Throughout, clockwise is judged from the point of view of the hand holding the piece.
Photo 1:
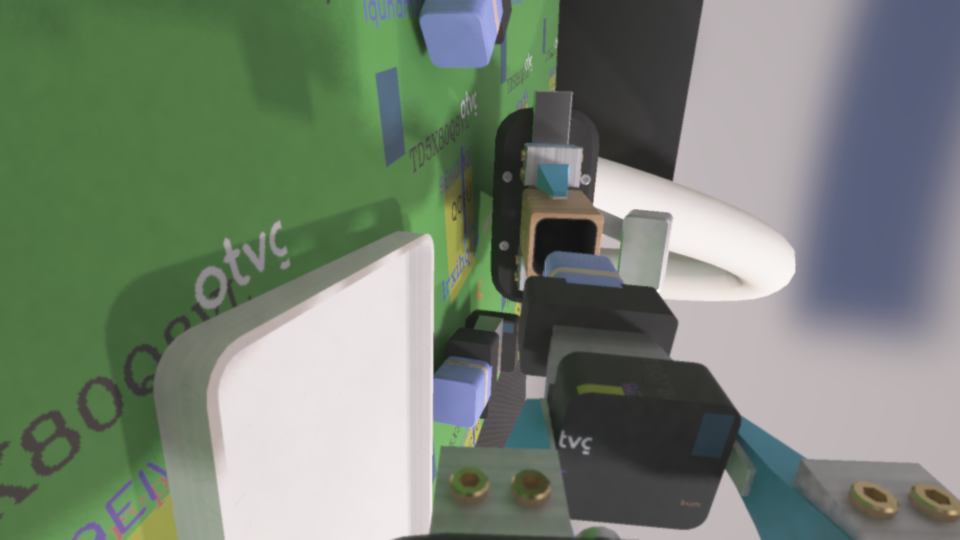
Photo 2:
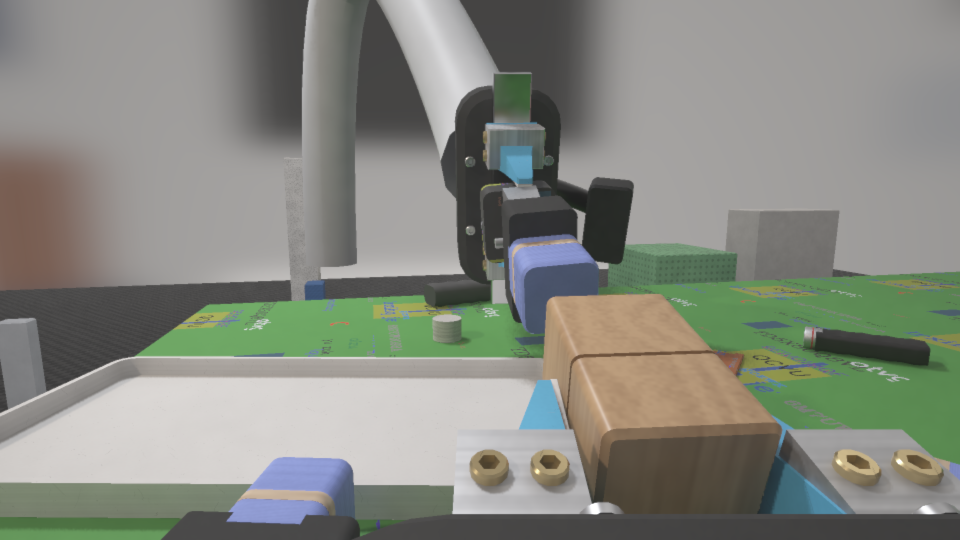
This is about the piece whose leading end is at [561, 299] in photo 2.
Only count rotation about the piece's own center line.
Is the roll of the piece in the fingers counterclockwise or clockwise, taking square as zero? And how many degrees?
4° clockwise

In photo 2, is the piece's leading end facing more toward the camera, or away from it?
toward
